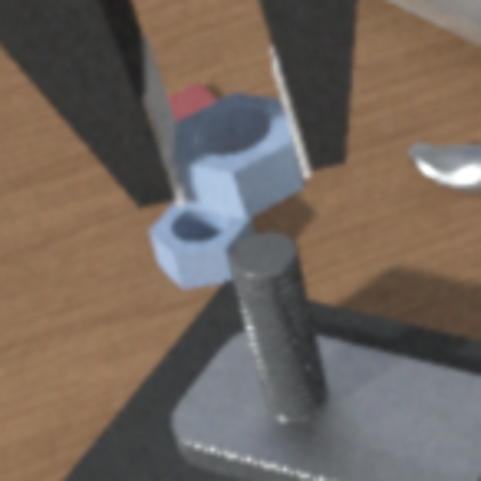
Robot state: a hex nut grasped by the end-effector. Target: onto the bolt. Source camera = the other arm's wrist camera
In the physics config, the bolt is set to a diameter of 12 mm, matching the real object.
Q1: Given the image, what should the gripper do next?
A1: Swing the hex nut's back end 3 degrees right, pivoting on its bottom. Then push it straight on.
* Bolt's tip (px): (264, 253)
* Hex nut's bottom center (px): (247, 178)
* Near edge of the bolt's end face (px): (269, 274)
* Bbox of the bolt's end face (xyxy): [231, 231, 297, 275]
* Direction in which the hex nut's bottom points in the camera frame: [0.08, 0.78, 0.62]
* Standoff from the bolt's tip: 16.9 mm
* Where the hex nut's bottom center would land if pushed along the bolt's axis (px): (264, 253)
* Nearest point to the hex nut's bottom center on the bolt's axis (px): (247, 178)
